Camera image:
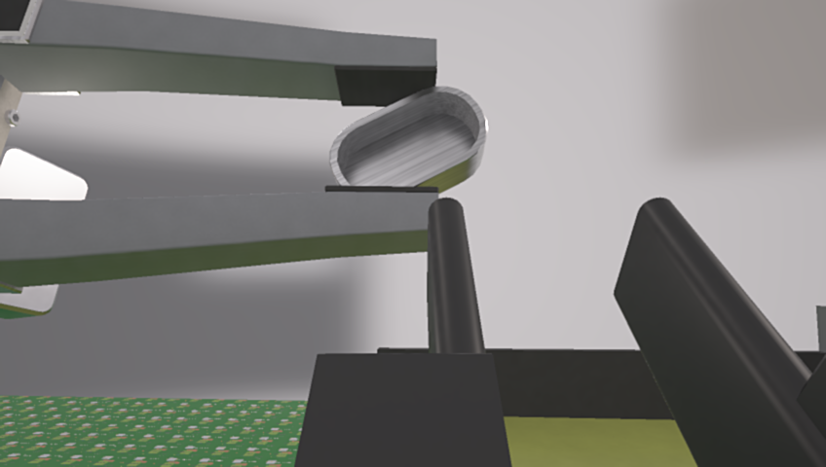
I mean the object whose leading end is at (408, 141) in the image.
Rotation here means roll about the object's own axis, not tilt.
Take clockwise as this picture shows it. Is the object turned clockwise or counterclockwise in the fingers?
Counterclockwise
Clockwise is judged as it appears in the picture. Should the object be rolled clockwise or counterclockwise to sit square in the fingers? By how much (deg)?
Clockwise, 28°
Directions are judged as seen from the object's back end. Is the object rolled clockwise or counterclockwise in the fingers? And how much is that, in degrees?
Clockwise, 28°
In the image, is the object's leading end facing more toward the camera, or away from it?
Toward
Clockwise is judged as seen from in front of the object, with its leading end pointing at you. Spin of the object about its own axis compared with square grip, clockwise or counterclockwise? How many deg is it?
Counterclockwise, 28°
